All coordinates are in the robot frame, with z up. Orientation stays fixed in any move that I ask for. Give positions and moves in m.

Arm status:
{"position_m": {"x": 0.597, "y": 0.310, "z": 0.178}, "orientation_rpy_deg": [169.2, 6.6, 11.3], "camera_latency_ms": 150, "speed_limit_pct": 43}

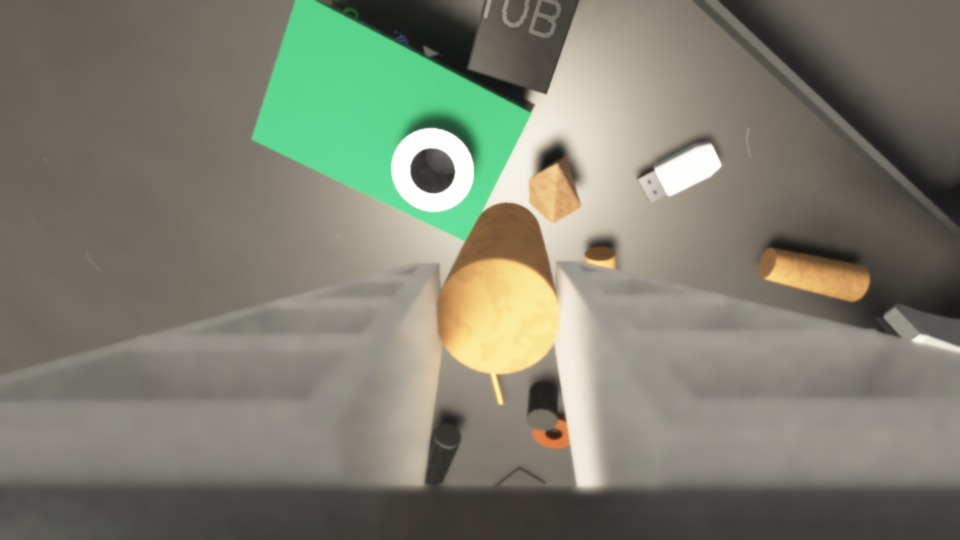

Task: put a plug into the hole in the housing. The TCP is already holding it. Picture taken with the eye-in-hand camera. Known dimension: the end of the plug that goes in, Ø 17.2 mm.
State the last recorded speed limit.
43%

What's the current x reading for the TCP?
0.597
